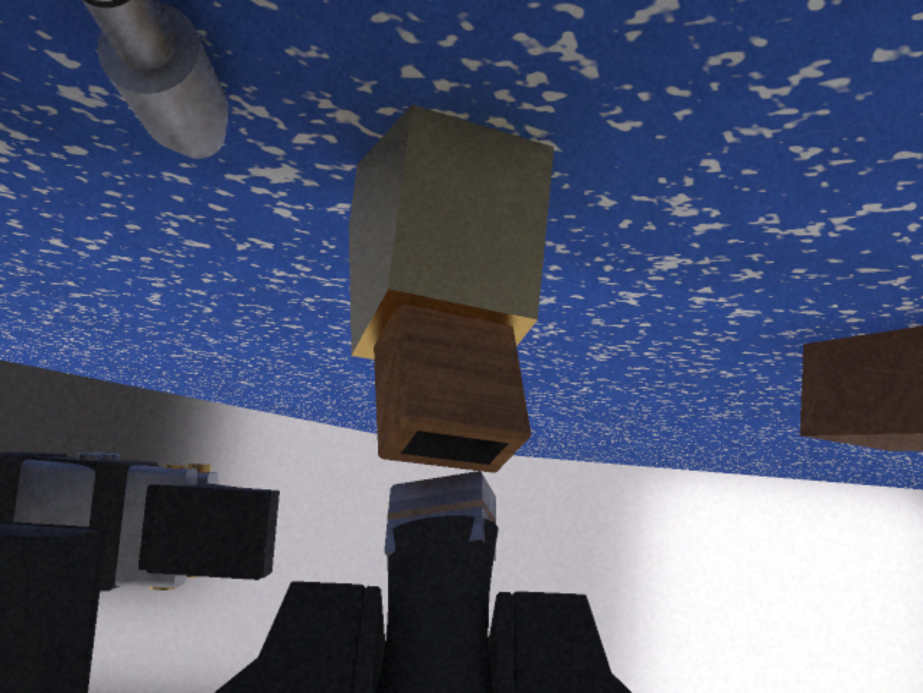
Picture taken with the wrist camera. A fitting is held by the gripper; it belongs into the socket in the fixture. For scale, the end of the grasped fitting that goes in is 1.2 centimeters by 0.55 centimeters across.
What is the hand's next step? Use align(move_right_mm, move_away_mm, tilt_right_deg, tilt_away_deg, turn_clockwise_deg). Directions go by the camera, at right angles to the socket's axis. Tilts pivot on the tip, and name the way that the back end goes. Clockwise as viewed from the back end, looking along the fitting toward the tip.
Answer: align(1.9, -3.4, 7, 5, 43)
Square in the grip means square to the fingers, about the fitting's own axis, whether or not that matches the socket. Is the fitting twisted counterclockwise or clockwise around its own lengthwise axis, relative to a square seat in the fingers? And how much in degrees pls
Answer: counterclockwise, 21.4 deg
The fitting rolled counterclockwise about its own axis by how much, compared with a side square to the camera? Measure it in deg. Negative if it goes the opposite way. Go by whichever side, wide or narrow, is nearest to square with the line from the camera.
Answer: 21.4
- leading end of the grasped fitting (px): (443, 488)
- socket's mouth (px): (454, 448)
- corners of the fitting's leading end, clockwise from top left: (393, 484), (480, 470), (493, 492), (409, 505)
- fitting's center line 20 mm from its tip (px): (435, 649)
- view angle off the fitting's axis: 59.1 deg
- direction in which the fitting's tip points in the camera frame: [0.03, -0.76, 0.65]
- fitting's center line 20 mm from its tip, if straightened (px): (458, 653)
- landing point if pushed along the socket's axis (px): (441, 462)
